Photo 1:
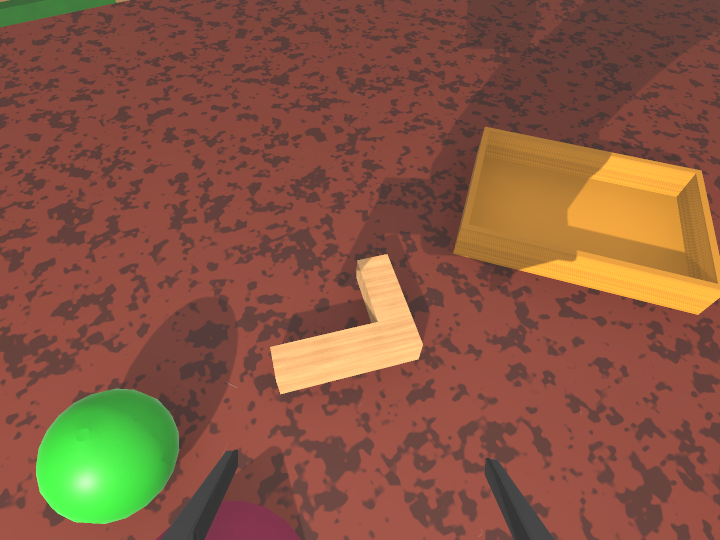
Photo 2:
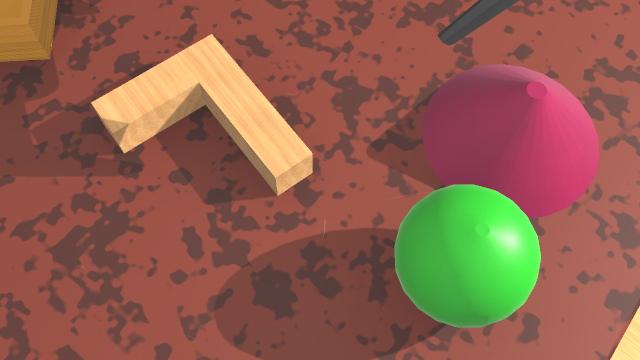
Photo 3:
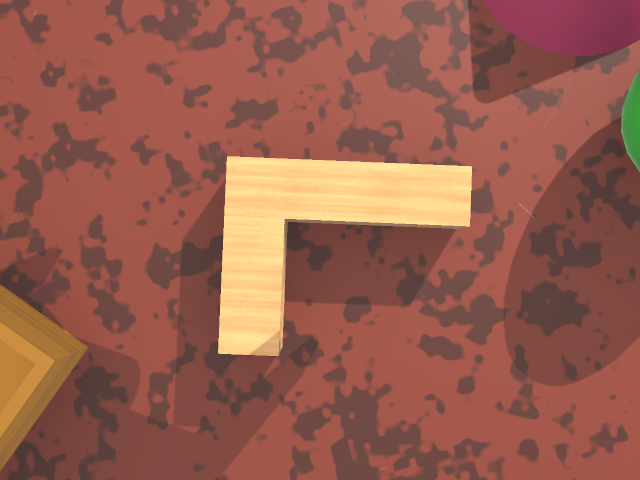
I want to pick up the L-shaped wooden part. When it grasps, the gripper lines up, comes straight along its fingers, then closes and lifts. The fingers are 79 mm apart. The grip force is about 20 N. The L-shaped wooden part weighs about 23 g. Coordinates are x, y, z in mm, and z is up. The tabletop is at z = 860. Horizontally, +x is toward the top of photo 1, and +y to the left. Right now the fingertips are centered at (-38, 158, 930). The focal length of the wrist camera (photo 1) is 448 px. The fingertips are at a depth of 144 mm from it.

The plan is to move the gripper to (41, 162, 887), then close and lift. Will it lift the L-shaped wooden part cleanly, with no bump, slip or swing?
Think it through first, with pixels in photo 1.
Open fingertips: (273, 312) and (431, 317)
Their height above the table: 27 mm
Way in: clear.
Between the pads: nothing. They close 11 mm to the side of it.
Answer: No

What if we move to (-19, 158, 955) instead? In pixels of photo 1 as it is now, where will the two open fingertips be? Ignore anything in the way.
(232, 370) and (494, 379)
